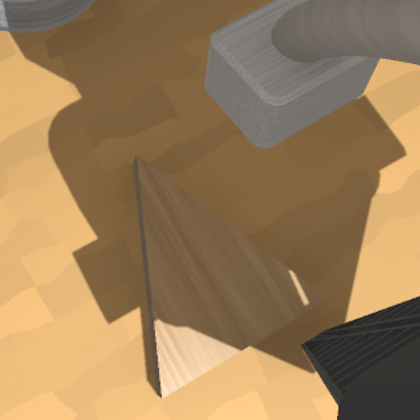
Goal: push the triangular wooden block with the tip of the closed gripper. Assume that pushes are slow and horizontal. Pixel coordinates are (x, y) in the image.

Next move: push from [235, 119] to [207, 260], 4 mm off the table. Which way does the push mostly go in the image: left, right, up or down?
down

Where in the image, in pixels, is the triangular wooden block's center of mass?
[203, 279]

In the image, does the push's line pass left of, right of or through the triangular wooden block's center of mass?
Through it

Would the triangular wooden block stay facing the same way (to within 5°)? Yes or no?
Yes
